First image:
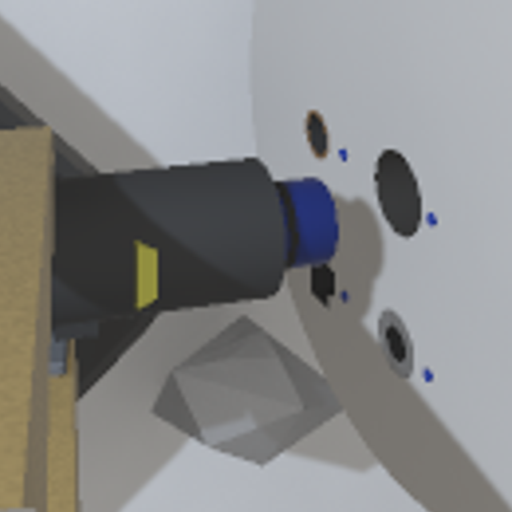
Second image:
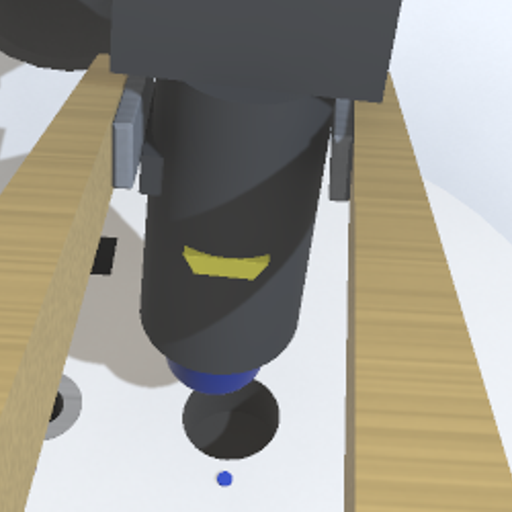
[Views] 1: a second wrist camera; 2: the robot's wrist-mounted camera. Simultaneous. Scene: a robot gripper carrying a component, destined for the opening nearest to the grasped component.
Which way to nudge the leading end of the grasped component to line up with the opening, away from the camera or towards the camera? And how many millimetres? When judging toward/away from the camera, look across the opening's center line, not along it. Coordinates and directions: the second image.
Towards, 2 mm
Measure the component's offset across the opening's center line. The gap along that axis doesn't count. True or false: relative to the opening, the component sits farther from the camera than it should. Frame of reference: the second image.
True
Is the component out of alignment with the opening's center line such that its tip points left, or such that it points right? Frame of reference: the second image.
Left
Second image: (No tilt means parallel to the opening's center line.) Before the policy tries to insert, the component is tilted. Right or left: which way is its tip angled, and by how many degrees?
Left, 5 degrees
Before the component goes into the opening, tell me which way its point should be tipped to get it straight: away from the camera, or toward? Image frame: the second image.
Away
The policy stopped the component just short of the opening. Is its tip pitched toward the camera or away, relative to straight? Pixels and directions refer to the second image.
Its tip is pitched toward the camera.
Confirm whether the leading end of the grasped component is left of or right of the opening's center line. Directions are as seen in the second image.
Left
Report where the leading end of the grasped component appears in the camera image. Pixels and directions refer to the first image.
[321, 220]
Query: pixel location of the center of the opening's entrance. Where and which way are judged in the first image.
[397, 193]
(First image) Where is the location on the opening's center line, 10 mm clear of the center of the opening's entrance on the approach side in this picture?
[335, 207]
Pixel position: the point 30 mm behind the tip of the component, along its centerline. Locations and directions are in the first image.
[119, 244]
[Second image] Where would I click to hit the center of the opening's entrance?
[231, 416]
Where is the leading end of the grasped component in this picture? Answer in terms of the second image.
[214, 356]
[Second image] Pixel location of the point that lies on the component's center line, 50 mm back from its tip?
[248, 66]
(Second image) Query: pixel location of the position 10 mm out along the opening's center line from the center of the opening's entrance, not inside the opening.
[231, 374]
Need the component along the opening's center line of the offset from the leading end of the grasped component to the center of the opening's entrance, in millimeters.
11 mm
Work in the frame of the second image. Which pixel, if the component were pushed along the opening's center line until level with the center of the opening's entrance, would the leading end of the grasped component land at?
[214, 404]
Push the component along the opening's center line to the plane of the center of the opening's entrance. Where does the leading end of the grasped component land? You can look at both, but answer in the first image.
[391, 204]
